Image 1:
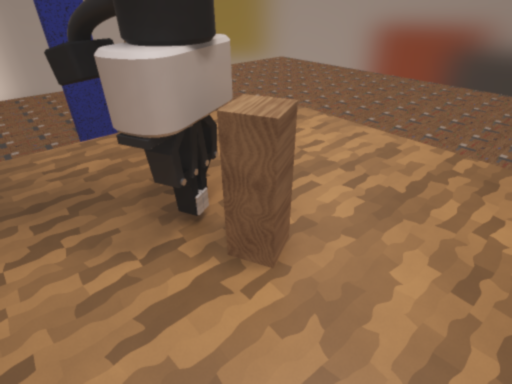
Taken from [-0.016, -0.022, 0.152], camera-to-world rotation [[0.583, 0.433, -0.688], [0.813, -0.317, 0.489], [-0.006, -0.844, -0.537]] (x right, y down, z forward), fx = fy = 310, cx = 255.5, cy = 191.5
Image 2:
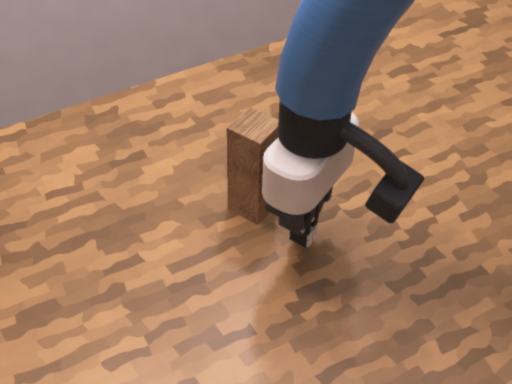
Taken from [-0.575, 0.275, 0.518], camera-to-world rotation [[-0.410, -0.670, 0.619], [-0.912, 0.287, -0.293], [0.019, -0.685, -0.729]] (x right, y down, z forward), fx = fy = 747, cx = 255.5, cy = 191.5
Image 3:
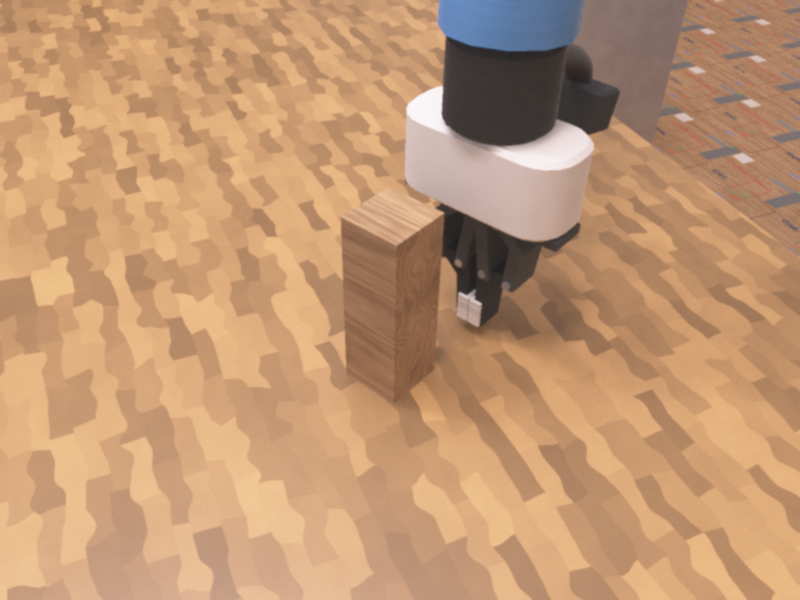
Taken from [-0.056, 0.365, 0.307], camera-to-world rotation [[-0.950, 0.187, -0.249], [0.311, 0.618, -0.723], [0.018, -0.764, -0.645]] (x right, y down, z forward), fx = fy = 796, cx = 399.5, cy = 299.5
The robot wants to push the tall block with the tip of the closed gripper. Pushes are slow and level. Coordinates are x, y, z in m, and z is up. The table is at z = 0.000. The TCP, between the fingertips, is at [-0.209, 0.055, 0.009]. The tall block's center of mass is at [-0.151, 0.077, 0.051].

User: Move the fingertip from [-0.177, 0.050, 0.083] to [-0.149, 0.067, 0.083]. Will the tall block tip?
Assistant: Yes.
